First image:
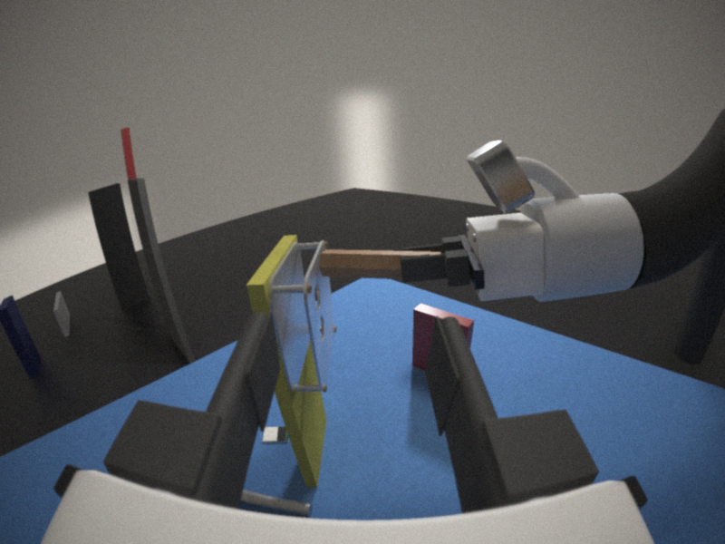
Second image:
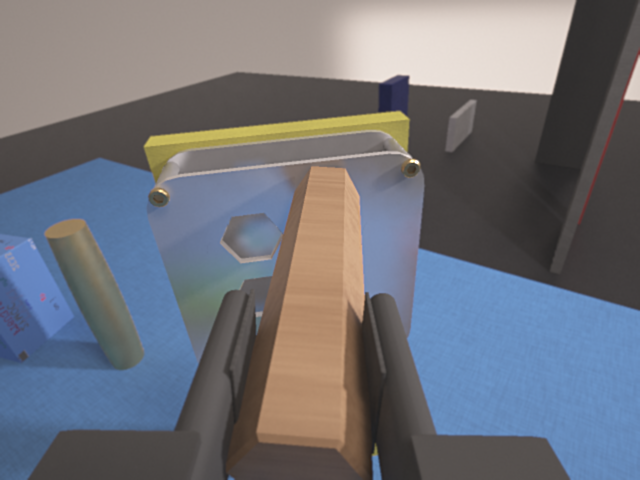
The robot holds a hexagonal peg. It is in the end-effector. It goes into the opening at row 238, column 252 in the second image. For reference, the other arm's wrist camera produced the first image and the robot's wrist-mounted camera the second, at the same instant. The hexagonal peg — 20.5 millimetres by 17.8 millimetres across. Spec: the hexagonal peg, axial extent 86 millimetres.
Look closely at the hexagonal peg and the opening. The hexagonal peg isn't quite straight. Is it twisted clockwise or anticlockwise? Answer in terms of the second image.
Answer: clockwise

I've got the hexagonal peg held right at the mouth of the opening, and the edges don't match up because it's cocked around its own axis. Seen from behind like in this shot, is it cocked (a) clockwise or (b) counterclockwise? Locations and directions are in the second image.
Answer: a

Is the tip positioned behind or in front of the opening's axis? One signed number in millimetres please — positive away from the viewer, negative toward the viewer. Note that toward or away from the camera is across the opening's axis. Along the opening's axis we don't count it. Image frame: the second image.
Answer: -14

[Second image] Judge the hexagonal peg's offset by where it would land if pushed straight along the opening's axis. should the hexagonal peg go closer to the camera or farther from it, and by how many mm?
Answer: farther from the camera, 14 mm

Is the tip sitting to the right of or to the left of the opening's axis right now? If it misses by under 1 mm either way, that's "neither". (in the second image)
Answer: Right

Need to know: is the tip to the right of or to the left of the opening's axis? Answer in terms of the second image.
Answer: Right

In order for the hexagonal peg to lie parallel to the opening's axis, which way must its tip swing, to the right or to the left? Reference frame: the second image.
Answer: Left

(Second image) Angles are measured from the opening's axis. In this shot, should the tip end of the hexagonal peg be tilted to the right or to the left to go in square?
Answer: It should be tilted to the left.

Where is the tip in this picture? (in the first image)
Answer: (323, 263)

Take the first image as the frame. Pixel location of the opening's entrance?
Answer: (317, 297)

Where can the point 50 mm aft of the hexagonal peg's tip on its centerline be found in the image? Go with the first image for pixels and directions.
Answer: (389, 264)

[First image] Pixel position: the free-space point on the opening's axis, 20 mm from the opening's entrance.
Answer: (346, 296)

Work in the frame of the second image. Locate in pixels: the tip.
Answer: (326, 192)

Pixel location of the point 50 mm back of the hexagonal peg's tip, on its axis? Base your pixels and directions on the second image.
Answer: (315, 297)

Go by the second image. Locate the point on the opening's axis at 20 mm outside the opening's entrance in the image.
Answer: (252, 275)

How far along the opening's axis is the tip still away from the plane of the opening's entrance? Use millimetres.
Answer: 2 mm

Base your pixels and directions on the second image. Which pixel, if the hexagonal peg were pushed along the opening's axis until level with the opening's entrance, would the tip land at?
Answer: (325, 189)

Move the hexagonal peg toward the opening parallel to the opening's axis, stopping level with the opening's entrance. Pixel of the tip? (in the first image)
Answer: (320, 263)
